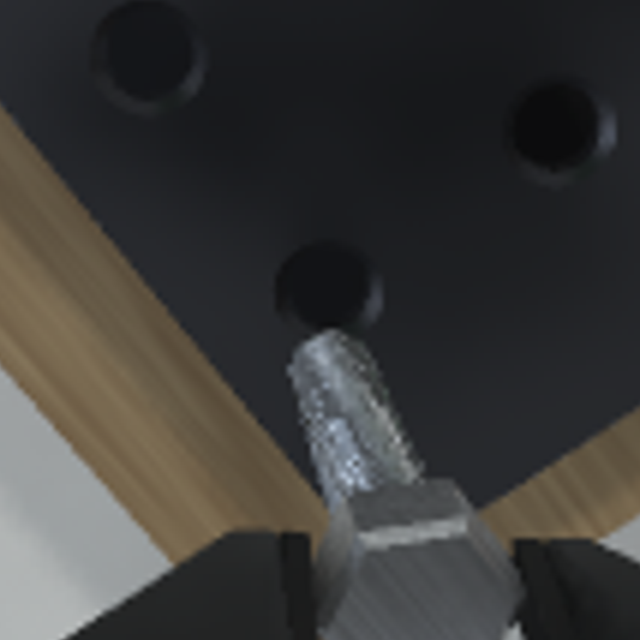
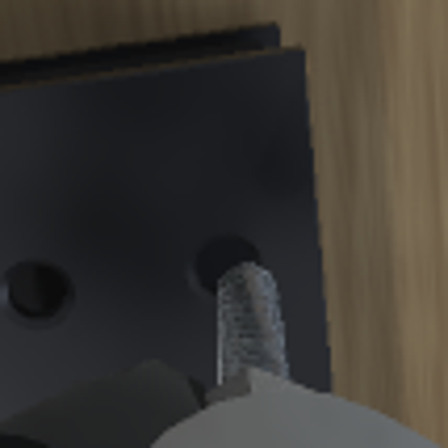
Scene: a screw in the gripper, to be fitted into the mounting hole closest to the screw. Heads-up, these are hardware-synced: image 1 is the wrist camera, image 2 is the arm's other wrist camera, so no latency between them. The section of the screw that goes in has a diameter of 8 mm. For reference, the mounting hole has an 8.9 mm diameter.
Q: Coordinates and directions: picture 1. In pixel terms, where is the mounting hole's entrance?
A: (328, 293)
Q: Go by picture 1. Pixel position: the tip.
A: (331, 370)
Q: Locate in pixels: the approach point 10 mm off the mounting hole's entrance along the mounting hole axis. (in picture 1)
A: (334, 326)
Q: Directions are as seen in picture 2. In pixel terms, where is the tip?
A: (247, 291)
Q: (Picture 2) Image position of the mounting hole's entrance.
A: (224, 270)
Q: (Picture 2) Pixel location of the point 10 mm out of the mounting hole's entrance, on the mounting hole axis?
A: (230, 295)
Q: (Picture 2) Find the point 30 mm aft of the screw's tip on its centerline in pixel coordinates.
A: (253, 388)
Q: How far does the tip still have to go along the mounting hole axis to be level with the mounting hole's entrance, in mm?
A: 14.3 mm
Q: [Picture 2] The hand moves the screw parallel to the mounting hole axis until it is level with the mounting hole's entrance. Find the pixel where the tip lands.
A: (237, 255)
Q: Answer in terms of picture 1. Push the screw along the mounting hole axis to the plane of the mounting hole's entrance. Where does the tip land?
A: (323, 319)
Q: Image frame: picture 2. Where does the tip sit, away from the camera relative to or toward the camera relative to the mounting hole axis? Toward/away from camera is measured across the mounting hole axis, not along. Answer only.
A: toward
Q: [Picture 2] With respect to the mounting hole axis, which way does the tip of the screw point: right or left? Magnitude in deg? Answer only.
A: right, 4°
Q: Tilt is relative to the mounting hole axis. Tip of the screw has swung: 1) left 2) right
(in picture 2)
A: 2
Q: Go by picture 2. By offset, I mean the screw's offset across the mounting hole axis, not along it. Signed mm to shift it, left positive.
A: 2.3 mm
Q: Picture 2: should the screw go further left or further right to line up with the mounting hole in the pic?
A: further left
